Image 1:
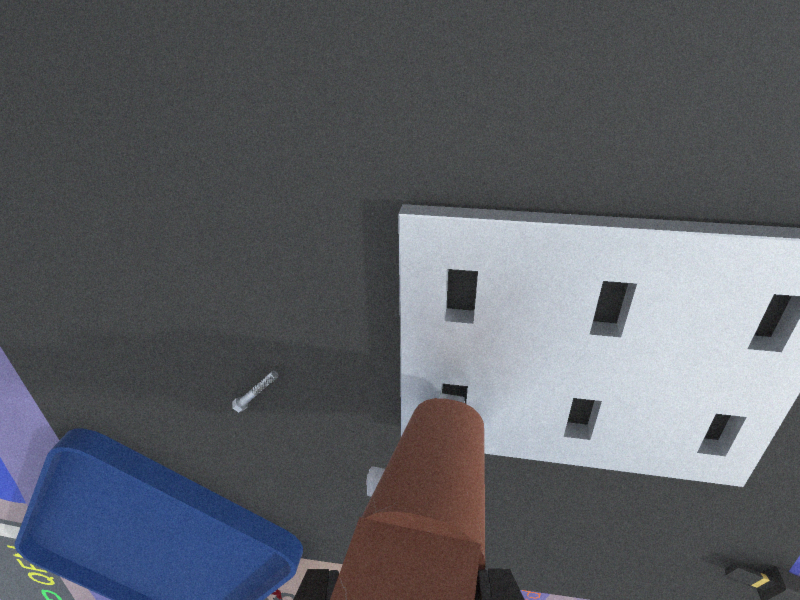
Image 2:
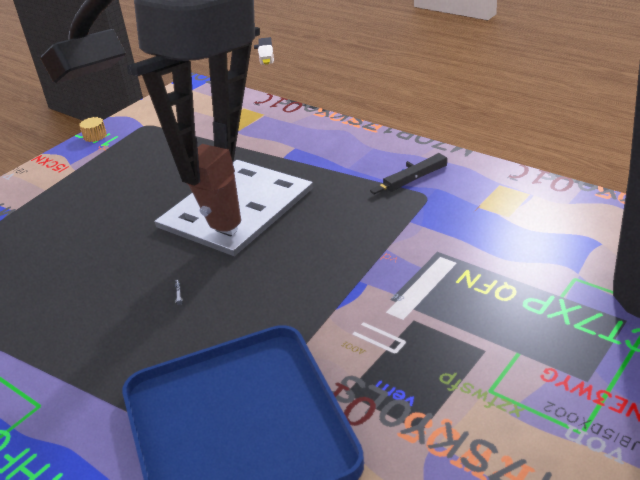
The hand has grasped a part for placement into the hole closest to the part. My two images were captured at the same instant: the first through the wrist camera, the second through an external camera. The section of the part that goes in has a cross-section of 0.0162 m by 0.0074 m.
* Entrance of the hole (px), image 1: (453, 404)
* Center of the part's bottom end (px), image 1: (451, 412)
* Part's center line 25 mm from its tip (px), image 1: (437, 475)
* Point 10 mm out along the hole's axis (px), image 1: (450, 428)
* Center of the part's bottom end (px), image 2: (227, 230)
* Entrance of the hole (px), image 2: (225, 231)
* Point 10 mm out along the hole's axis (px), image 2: (223, 220)
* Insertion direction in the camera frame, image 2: [0.09, 0.80, 0.60]
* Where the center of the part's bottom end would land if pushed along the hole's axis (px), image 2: (228, 232)
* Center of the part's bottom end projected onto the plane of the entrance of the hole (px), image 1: (452, 410)
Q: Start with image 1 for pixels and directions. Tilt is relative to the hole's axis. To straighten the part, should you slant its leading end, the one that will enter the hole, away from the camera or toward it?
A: toward
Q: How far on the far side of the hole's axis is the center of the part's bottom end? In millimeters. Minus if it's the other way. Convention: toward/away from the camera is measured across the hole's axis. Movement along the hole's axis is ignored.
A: +2.5
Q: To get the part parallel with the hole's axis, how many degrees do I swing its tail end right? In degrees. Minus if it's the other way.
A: +4
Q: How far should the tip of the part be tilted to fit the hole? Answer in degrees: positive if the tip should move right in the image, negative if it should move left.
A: -4°
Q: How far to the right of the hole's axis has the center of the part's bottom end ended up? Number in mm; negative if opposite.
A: -0.1
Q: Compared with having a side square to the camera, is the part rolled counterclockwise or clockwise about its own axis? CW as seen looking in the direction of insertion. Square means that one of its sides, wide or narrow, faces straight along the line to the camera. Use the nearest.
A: Counterclockwise
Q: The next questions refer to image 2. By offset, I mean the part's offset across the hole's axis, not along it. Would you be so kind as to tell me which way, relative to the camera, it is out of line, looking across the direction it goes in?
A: Toward the camera
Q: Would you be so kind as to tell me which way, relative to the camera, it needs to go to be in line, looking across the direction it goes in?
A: Away from the camera
